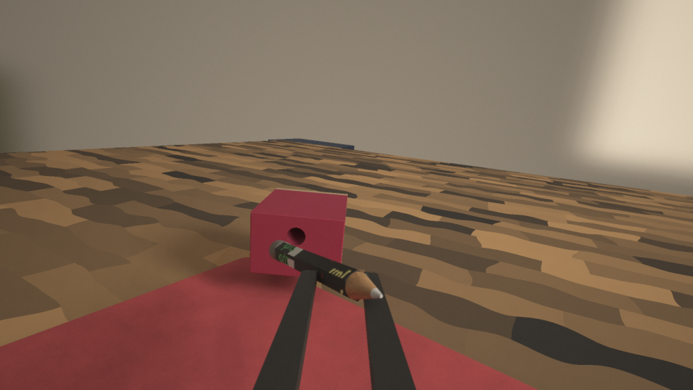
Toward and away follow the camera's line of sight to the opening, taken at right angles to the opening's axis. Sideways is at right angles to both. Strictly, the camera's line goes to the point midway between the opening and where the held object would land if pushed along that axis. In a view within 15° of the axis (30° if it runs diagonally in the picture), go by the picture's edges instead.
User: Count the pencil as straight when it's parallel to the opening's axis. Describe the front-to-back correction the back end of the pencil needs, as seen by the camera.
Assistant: Leaning away from the camera
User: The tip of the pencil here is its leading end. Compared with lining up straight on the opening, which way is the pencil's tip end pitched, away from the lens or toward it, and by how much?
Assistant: Away from the lens, 28°
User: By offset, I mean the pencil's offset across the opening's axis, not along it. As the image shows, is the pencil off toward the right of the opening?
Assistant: No
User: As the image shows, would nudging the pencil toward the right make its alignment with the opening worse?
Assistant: No
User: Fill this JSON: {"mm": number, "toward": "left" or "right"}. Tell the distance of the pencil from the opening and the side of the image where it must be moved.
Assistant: {"mm": 5, "toward": "right"}
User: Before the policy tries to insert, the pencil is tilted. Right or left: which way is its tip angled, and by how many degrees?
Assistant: Left, 22 degrees
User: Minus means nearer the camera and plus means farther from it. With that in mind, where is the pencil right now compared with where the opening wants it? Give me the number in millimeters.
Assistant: -2 mm
